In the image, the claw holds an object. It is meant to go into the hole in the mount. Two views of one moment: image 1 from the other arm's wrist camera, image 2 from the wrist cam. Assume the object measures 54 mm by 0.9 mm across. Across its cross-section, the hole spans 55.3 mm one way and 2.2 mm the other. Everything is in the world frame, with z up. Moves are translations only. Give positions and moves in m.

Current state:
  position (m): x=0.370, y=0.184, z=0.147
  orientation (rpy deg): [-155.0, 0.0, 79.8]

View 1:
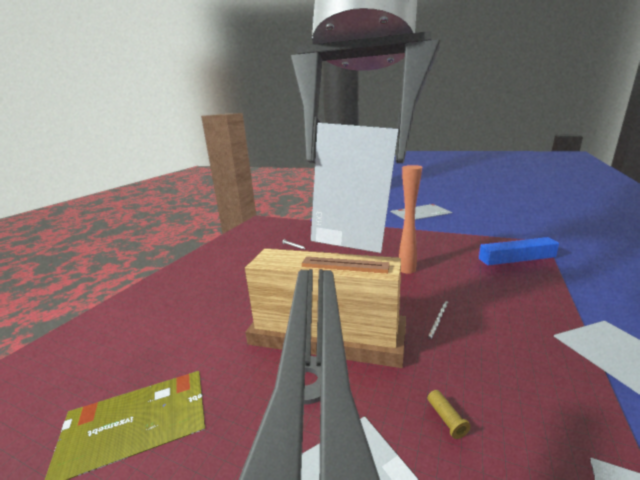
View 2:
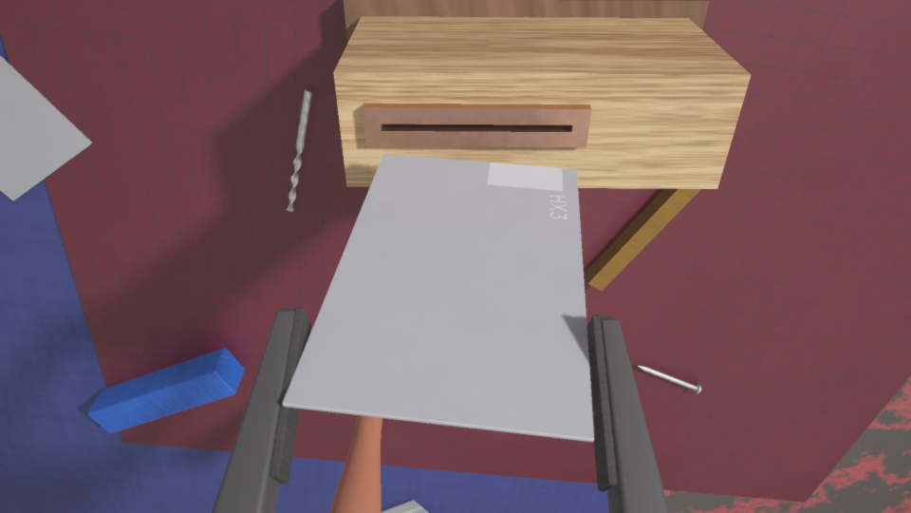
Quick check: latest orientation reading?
[-155.0, 0.0, 79.8]
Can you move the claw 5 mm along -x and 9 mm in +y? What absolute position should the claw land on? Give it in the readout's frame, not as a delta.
x=0.365, y=0.193, z=0.147
